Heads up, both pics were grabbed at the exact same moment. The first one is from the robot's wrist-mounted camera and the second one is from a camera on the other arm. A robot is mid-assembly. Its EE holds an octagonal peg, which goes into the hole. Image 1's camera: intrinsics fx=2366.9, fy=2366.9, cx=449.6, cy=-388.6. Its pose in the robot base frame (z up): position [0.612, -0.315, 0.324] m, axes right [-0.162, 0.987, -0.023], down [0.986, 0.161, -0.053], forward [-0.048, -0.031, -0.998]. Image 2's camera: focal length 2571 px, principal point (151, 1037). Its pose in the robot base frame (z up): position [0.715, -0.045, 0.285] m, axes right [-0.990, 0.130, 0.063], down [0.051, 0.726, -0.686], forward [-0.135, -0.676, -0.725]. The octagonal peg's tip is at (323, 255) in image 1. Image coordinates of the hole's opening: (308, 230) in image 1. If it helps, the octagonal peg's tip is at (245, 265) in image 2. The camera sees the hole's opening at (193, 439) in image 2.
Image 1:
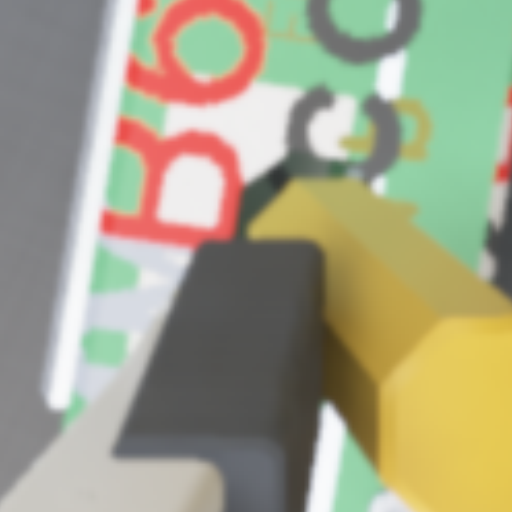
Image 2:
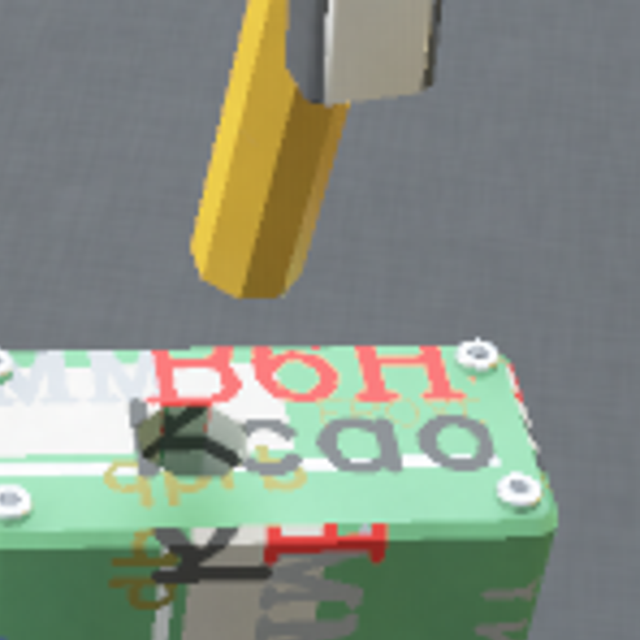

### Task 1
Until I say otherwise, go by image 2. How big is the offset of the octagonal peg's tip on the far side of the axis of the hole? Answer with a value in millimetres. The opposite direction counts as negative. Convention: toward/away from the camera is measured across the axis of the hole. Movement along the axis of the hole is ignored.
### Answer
1.0

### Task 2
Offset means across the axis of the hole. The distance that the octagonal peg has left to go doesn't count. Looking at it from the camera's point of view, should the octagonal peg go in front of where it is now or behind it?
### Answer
front

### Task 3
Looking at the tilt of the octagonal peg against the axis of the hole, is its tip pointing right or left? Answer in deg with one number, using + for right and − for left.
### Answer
-6

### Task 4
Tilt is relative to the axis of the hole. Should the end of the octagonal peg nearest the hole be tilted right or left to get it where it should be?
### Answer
right

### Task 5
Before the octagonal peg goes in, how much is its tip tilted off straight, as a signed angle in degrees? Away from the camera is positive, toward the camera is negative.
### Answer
+6°

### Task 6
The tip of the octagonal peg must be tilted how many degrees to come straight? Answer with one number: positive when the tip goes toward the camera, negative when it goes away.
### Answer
+6°
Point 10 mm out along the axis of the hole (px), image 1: (311, 255)
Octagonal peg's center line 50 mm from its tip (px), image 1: (453, 393)
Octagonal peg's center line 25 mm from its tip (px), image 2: (288, 97)
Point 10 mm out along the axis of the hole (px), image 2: (201, 377)
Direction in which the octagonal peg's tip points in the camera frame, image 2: [-0.17, 0.50, 0.85]
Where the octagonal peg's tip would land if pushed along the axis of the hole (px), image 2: (223, 437)
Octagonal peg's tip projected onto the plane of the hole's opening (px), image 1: (313, 189)

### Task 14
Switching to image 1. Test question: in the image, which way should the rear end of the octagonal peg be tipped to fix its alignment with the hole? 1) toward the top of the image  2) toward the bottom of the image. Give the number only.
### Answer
2

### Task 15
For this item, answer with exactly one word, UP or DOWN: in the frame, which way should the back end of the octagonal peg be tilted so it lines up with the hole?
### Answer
DOWN
